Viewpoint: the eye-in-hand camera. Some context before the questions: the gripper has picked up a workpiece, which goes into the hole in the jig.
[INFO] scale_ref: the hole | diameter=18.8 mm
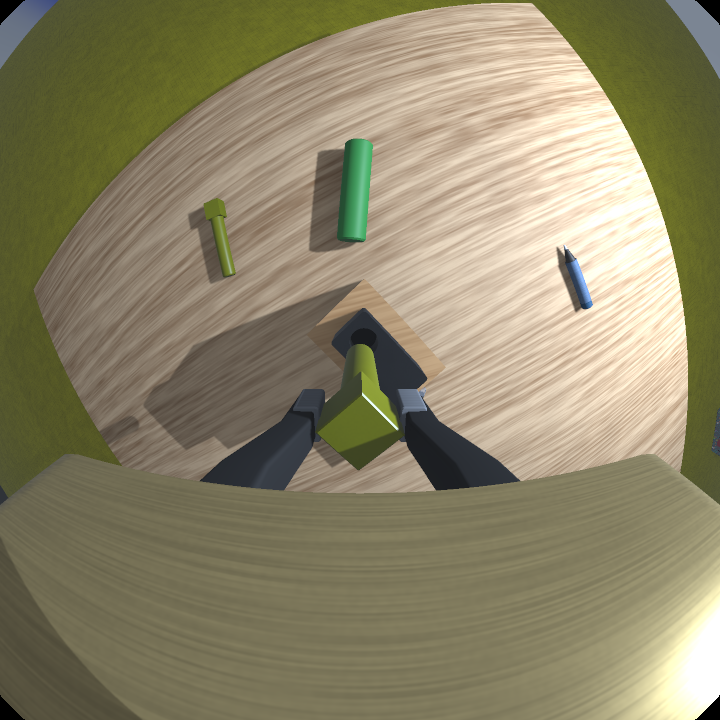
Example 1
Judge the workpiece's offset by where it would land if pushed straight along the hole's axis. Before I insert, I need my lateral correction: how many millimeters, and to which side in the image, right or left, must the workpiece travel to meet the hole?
3 mm, right
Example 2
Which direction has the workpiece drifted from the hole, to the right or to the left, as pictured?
It has drifted to the left.
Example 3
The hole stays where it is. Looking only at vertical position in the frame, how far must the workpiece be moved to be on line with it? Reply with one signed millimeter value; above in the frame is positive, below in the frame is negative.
+5 mm
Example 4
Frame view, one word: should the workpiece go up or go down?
up
